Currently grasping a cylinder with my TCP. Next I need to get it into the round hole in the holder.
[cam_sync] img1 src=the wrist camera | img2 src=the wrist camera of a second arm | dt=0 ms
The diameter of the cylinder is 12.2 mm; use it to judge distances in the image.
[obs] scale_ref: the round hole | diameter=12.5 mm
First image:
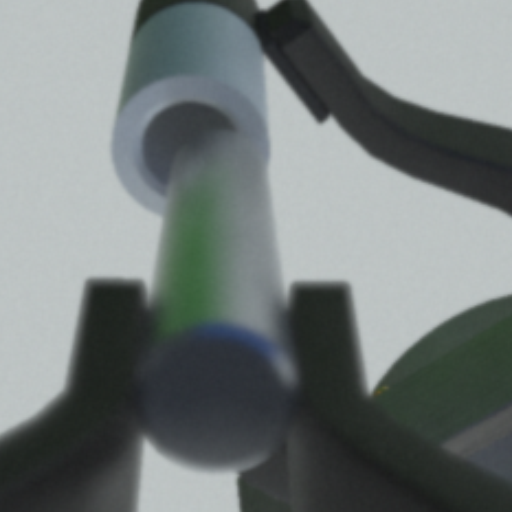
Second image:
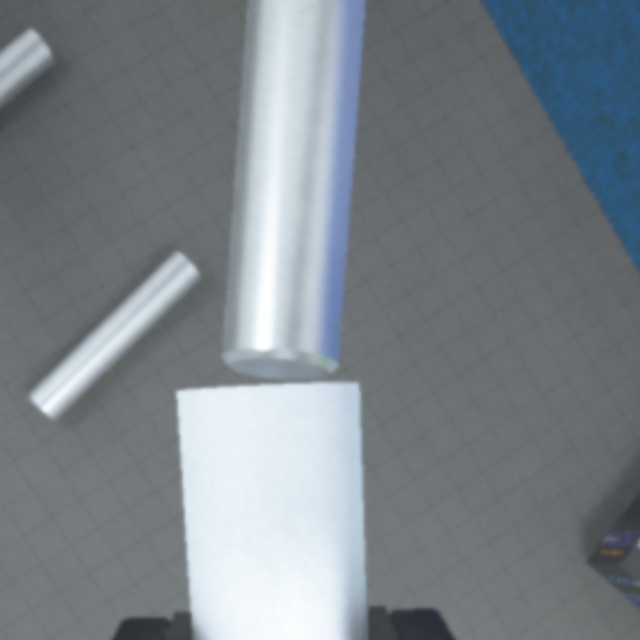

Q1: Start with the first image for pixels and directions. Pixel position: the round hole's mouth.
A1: [190, 151]

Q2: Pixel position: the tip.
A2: [219, 176]

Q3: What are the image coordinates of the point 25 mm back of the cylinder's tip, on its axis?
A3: [218, 232]

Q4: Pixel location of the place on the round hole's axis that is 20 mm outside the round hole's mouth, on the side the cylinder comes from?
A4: [186, 224]

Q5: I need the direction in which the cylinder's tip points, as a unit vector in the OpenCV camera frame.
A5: [0.01, -0.34, 0.94]

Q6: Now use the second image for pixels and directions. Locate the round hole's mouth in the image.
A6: [268, 387]

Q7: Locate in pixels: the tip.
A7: [279, 369]

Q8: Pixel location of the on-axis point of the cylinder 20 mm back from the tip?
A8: [293, 178]

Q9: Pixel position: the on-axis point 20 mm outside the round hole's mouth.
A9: [259, 196]

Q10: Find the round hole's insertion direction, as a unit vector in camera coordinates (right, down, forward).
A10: [0.05, 0.99, 0.16]

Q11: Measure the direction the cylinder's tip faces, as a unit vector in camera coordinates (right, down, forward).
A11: [-0.07, 1.00, 0.00]

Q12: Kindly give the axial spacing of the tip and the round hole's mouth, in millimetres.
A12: 1.7

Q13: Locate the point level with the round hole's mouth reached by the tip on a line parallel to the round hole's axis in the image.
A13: [280, 385]

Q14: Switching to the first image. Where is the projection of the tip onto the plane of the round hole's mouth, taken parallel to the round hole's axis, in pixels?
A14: [219, 170]

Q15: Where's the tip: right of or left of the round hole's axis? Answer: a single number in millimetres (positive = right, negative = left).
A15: 3.7

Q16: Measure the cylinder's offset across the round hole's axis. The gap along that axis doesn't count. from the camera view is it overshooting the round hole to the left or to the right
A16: to the right

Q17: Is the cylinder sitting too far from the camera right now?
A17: Yes

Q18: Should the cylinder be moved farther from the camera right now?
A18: No

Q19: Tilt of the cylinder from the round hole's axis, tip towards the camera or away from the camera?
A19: away

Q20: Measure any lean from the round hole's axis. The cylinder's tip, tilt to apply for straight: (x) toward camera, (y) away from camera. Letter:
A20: x

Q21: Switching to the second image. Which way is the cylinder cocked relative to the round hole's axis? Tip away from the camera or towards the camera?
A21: towards

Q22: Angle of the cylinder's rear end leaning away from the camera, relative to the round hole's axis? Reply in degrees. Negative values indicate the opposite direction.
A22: 9.1
